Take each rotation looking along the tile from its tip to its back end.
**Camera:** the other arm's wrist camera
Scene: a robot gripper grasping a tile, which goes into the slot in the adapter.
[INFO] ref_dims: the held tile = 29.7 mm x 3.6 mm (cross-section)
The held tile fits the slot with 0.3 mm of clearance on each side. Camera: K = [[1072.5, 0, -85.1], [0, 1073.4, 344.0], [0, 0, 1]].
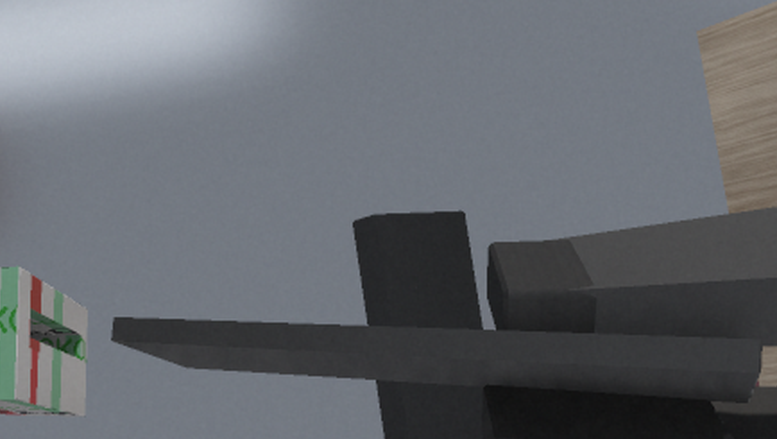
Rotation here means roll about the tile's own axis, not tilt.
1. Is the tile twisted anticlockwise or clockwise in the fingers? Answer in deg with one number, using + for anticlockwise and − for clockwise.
30.7
